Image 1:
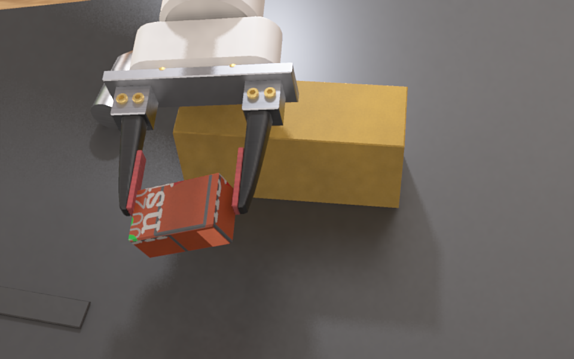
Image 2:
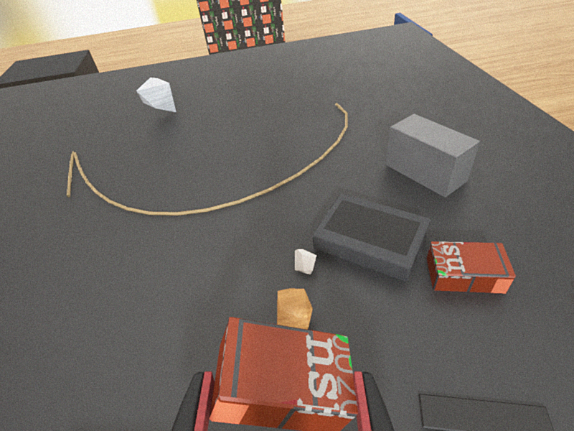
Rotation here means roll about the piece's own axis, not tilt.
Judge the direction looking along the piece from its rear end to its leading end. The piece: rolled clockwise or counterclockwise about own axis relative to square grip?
clockwise
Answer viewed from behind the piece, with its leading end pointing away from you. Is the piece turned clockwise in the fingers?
yes
